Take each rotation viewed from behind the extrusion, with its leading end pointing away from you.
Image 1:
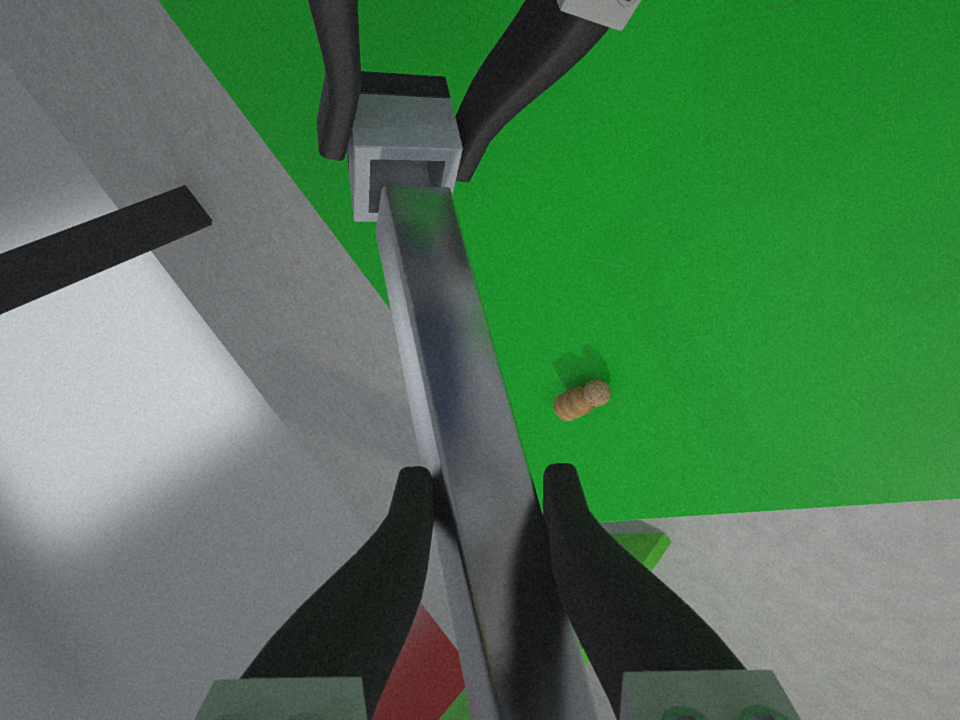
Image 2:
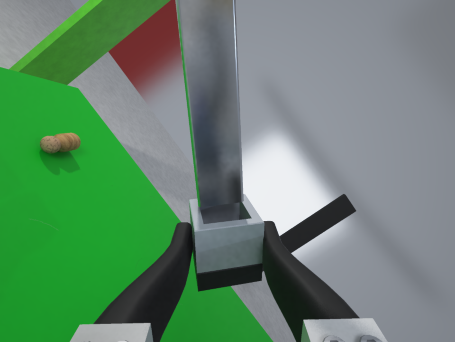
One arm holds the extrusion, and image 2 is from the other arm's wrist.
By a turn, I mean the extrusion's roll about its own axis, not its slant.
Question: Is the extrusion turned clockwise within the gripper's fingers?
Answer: yes
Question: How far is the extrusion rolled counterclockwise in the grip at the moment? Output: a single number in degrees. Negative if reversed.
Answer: -17
